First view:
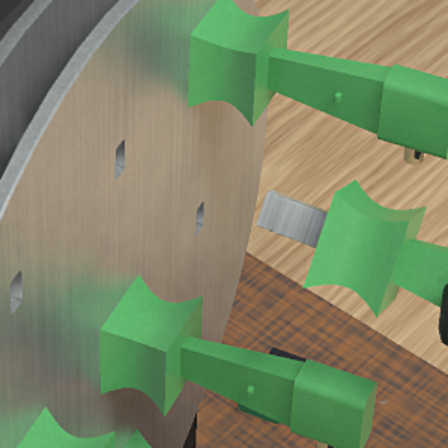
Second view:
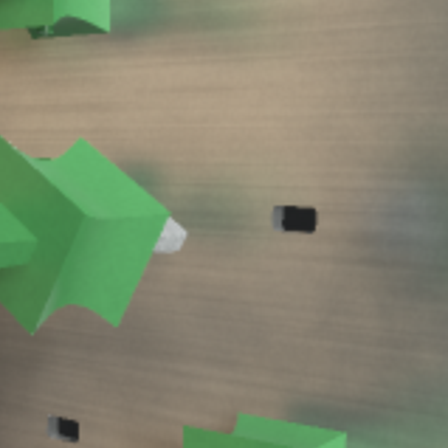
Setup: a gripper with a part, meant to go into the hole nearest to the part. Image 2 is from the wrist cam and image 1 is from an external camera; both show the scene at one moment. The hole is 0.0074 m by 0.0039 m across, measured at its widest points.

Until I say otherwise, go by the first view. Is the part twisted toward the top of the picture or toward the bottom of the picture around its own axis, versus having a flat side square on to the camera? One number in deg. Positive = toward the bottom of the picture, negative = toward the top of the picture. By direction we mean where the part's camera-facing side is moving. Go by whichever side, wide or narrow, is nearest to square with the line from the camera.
13.5
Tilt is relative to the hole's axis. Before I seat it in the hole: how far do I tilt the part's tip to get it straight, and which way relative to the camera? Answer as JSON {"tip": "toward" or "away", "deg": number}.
{"tip": "away", "deg": 3.2}
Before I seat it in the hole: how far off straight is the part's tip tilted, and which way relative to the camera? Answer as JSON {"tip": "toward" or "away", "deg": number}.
{"tip": "toward", "deg": 3.2}
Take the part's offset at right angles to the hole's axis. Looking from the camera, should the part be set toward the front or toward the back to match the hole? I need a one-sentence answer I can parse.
It should be set toward the front.
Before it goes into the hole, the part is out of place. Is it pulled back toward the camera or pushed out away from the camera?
Pushed out
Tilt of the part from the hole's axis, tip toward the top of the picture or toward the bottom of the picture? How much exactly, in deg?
up, 3.4°
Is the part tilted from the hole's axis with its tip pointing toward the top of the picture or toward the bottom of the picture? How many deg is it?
up, 3.4°
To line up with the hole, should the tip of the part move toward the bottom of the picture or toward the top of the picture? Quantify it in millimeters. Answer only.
up, 0.5 mm
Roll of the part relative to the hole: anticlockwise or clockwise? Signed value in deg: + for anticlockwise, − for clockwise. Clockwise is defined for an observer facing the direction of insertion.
-30.4
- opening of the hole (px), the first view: (120, 159)
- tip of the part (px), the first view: (263, 207)
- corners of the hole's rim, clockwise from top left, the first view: (124, 137), (124, 168), (115, 181), (115, 149)
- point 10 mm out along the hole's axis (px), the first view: (169, 175)
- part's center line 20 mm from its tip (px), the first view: (366, 246)
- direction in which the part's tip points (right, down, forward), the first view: [-0.92, -0.33, 0.20]
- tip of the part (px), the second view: (168, 228)
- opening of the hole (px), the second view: (294, 219)
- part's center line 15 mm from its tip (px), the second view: (86, 230)
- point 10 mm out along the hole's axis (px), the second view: (255, 220)
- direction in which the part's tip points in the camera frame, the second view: [0.77, 0.02, 0.64]
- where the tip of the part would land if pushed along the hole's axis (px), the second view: (285, 224)
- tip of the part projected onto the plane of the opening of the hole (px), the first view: (122, 163)
